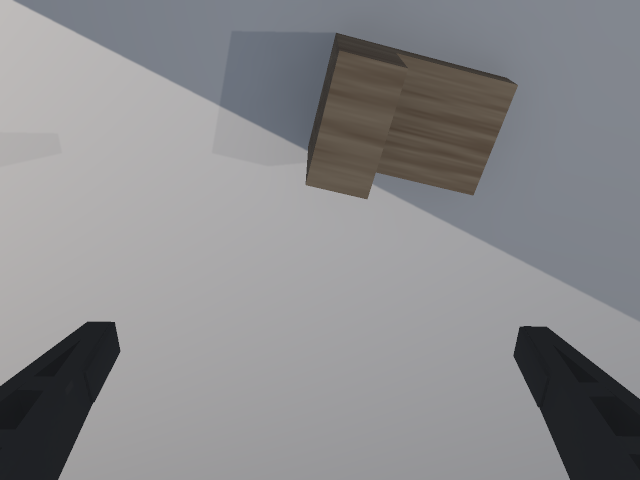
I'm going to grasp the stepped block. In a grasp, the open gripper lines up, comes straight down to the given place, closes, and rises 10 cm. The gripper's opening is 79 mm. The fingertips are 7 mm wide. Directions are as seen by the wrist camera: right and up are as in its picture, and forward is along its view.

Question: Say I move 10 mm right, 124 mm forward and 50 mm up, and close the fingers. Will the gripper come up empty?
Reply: No

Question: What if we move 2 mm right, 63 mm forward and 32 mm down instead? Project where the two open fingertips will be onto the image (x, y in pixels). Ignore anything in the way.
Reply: (196, 402) and (449, 404)

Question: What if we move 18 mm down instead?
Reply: (118, 428) and (516, 433)

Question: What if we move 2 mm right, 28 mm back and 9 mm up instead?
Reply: (62, 310) and (595, 316)

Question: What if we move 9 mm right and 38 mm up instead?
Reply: (164, 144) and (562, 149)
